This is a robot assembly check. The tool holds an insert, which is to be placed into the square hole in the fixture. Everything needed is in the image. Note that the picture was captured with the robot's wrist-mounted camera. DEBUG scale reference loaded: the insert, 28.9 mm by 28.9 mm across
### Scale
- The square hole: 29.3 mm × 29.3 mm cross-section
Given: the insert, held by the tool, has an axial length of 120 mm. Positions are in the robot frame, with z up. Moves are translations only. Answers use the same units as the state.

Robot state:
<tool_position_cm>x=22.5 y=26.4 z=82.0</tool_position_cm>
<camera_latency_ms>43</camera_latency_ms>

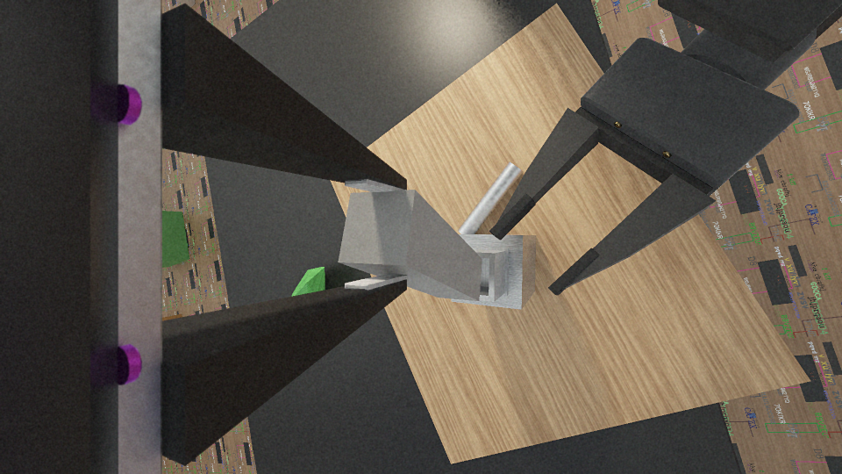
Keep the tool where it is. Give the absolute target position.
x=22.5 y=26.4 z=82.0
